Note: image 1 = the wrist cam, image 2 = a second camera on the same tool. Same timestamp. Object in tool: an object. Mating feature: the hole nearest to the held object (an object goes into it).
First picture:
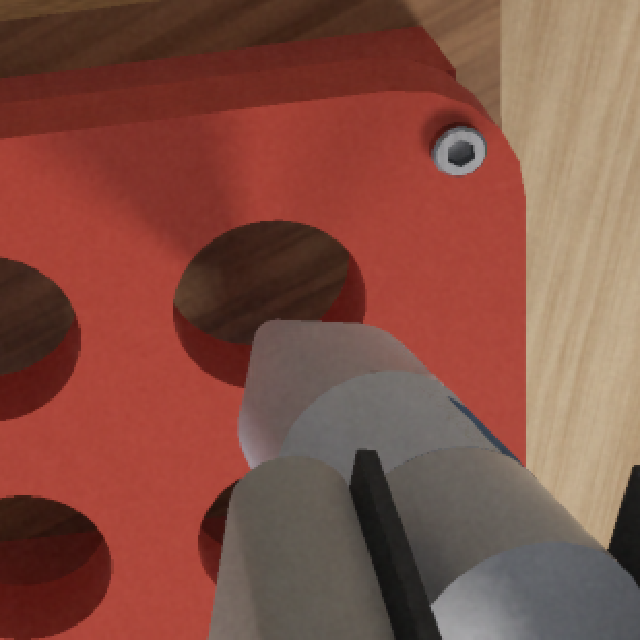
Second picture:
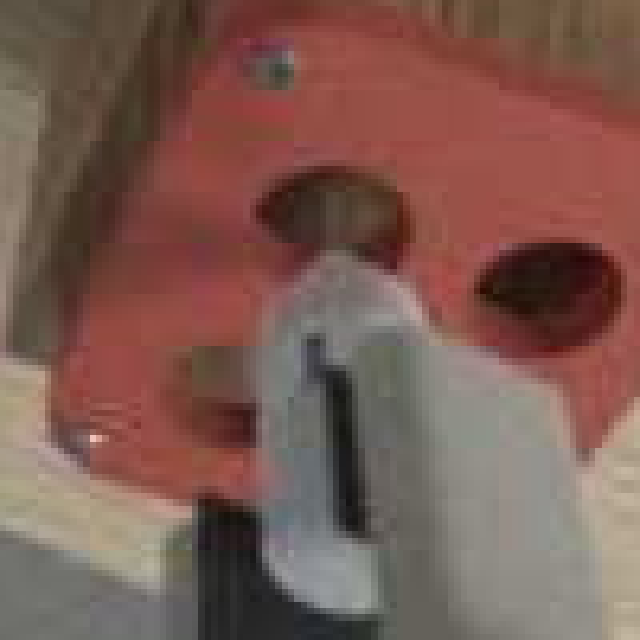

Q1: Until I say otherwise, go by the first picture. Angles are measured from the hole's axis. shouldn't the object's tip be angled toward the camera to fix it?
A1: yes
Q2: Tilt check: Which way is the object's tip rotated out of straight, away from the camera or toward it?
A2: The tip is rotated 2.6° away from the camera.
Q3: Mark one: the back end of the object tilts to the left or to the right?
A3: right
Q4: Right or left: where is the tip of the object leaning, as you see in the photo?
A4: left
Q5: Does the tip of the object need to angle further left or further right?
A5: Further right
